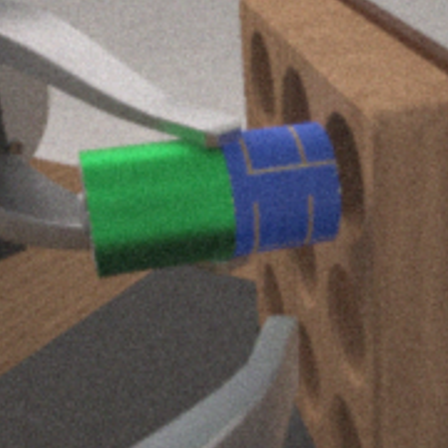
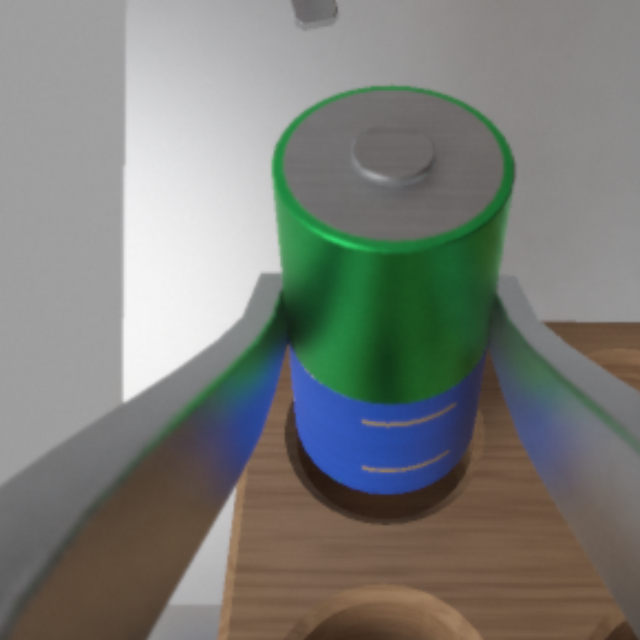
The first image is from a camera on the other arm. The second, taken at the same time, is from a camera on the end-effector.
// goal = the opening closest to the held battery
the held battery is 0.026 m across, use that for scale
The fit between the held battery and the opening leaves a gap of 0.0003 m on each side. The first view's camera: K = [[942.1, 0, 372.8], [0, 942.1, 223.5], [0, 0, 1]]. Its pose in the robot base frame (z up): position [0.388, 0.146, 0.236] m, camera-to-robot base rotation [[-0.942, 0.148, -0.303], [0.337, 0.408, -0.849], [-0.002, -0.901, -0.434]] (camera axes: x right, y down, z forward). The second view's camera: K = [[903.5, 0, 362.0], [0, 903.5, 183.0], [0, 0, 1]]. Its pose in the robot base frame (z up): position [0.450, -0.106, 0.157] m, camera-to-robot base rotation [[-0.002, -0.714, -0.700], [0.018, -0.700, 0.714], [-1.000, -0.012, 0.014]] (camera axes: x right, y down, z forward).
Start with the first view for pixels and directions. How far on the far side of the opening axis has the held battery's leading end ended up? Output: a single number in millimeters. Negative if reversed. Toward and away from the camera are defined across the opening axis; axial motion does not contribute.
0
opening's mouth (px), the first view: (342, 178)
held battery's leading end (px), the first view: (324, 181)
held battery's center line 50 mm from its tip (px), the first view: (87, 215)
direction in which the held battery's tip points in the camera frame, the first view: [0.94, -0.15, 0.30]
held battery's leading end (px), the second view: (385, 411)
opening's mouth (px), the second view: (384, 428)
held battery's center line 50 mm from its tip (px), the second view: (393, 158)
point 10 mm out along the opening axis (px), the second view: (385, 390)
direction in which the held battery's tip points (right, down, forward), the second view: [0.00, 0.71, 0.70]
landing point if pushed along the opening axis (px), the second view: (384, 426)
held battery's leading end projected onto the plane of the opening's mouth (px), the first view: (343, 179)
